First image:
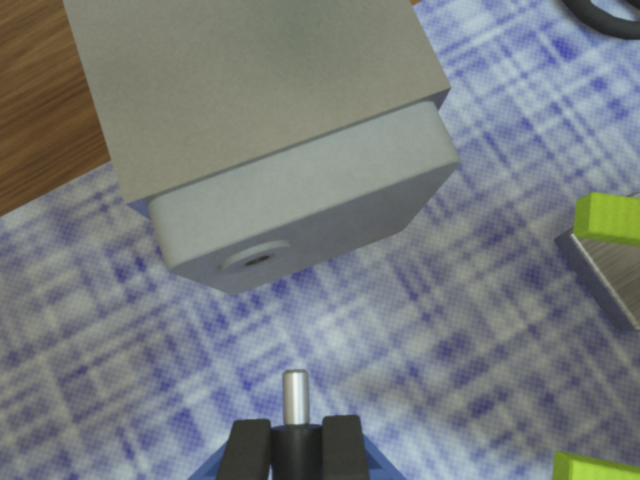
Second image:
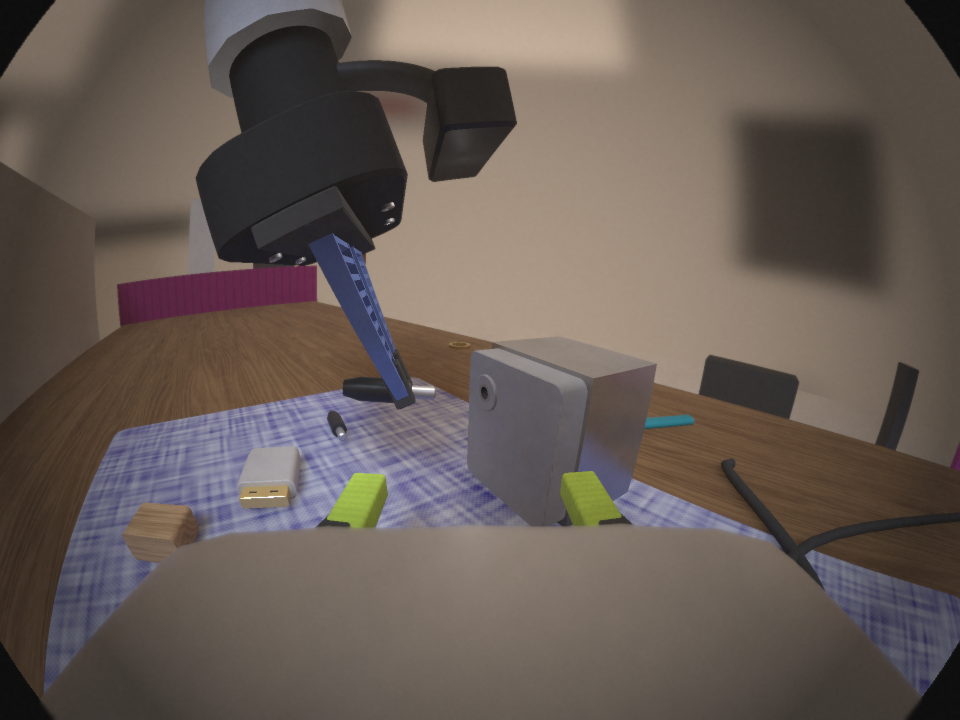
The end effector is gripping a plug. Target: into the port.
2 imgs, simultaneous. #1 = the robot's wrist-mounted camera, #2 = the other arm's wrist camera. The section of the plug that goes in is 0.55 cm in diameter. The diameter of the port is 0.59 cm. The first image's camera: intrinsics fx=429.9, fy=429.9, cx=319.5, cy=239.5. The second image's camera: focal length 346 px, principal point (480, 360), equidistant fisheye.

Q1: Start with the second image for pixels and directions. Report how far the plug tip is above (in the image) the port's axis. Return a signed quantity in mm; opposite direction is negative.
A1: 4

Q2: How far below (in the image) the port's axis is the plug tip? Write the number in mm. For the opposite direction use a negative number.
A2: -4

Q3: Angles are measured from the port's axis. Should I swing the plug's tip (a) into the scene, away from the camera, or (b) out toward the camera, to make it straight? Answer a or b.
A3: a

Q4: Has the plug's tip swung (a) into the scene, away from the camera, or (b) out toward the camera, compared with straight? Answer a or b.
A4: b

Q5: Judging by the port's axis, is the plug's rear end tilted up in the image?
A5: yes

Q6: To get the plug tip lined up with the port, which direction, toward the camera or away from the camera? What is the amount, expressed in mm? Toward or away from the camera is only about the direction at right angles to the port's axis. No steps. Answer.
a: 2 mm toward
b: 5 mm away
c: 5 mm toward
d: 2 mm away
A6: d

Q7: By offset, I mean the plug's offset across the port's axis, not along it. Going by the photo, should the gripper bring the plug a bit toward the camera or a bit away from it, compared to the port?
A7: A bit away from the camera, 2 mm.
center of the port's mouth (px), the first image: (257, 260)
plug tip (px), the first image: (295, 369)
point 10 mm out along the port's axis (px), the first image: (272, 302)
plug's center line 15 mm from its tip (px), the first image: (297, 448)
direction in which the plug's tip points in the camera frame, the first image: [-0.04, -0.96, 0.29]
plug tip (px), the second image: (435, 393)
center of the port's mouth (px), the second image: (484, 393)
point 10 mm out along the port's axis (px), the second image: (465, 396)
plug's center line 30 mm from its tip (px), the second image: (364, 388)
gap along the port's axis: 25 mm
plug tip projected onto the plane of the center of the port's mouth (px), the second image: (484, 385)
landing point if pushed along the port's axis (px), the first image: (255, 257)
